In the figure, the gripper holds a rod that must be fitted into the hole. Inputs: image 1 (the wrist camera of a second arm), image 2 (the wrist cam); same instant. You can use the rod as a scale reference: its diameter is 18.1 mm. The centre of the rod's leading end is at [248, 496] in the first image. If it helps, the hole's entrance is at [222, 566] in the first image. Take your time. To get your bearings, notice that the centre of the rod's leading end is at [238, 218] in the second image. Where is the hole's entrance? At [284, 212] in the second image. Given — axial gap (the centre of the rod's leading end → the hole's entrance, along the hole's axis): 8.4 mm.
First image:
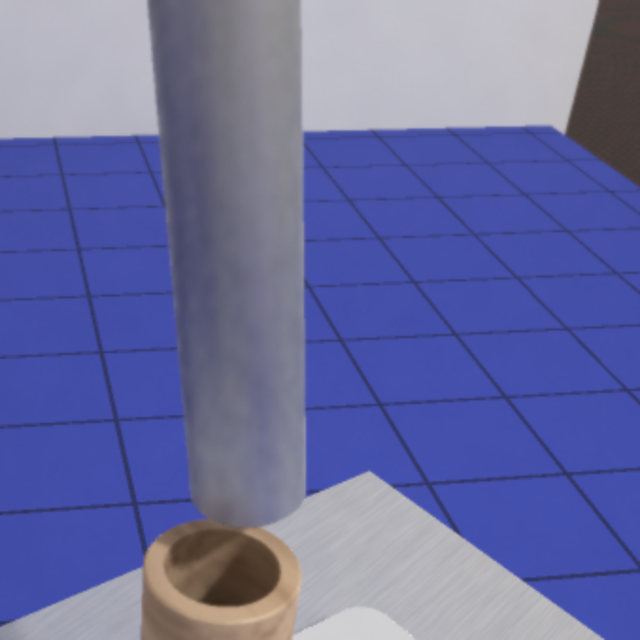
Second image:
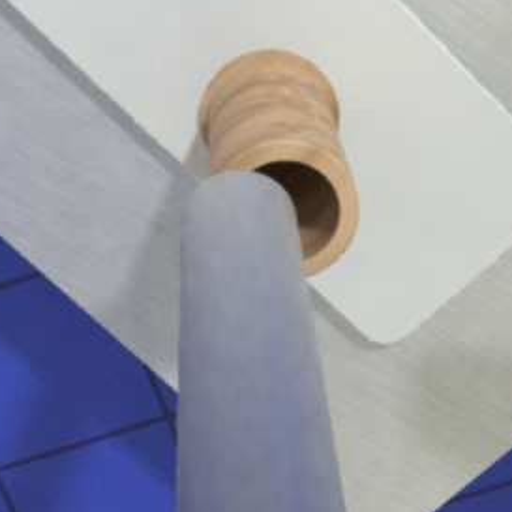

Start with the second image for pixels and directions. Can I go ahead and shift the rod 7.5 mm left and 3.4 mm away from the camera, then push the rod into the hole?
No. That move goes the wrong way. Tilt the rod's tail end 7° toward the camera, pivoting on its tip. Move the rod 7.5 mm right and 3.4 mm away from the camera. Then guide it straight in.
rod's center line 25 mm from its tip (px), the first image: [241, 359]
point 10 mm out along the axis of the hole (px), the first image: [226, 516]
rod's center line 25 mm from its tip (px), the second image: [244, 307]
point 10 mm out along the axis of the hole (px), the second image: [288, 237]
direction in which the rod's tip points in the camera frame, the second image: [-0.02, -0.39, 0.92]
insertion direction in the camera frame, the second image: [0.00, -0.28, 0.96]
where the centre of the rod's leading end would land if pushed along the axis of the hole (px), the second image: [236, 198]
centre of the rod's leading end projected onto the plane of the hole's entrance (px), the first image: [244, 537]
